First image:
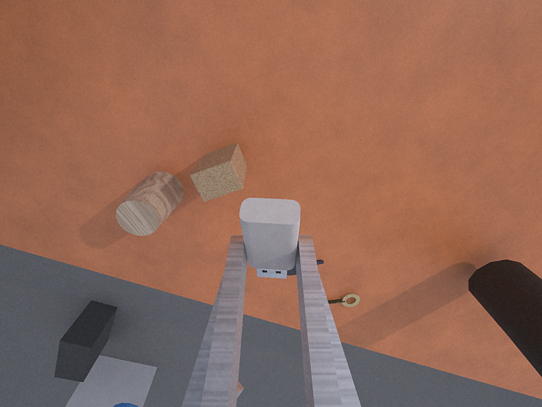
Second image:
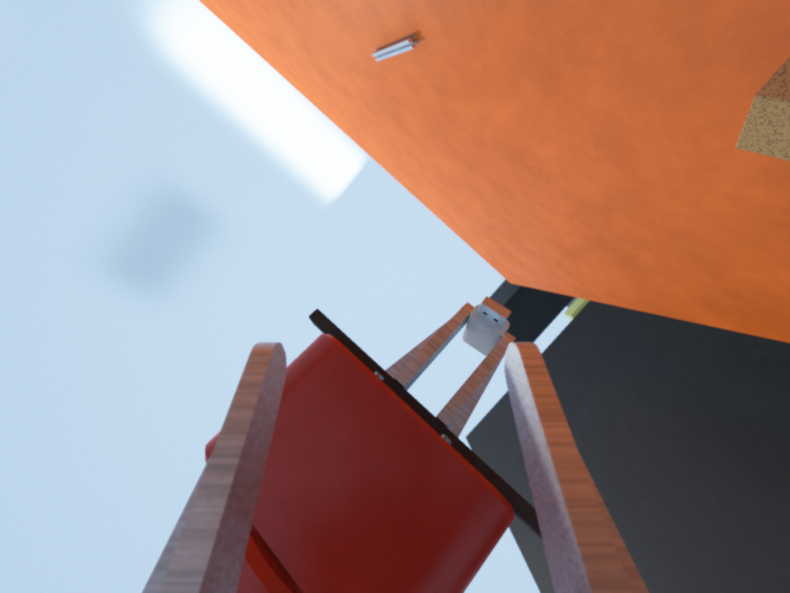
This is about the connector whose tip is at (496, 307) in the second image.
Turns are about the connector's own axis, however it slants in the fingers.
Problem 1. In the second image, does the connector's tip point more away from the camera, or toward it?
Toward
